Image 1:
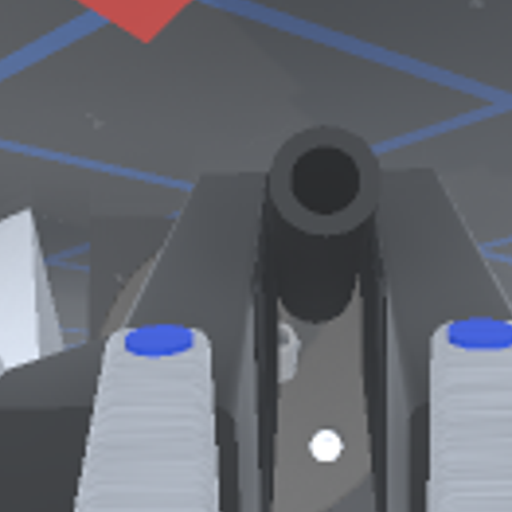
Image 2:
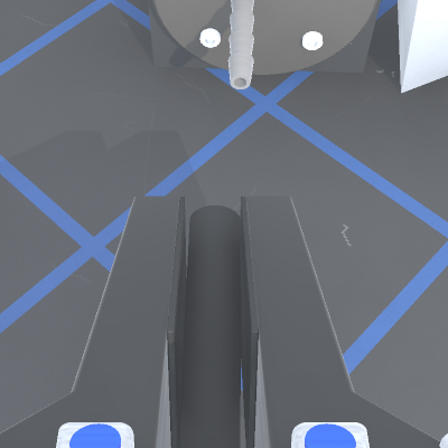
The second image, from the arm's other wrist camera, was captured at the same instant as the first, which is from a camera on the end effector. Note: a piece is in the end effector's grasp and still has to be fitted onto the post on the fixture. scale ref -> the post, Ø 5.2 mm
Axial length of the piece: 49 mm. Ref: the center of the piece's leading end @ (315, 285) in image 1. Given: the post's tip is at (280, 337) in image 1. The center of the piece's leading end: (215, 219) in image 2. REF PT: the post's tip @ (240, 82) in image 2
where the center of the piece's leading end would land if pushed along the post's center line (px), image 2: (221, 82)
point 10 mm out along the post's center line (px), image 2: (239, 121)
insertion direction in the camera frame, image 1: [-0.01, 0.26, 0.96]
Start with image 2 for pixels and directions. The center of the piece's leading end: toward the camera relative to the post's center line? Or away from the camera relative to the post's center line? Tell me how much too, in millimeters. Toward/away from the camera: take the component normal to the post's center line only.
away, 0.3 mm
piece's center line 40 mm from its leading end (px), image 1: (322, 207)
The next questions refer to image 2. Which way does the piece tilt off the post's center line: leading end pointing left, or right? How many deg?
left, 1 degree
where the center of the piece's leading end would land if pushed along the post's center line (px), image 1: (307, 335)
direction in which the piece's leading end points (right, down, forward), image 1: [0.01, 0.22, 0.98]
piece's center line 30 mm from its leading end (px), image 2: (211, 378)
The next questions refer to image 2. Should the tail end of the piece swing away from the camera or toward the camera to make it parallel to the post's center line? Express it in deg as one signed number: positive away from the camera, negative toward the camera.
3
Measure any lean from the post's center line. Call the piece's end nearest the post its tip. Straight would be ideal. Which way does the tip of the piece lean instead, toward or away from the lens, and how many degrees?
Away from the lens, 3°
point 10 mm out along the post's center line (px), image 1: (281, 324)
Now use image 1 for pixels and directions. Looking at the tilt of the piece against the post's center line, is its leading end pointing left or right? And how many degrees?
right, 1 degree
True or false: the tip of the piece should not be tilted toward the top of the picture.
True
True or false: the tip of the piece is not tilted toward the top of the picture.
False
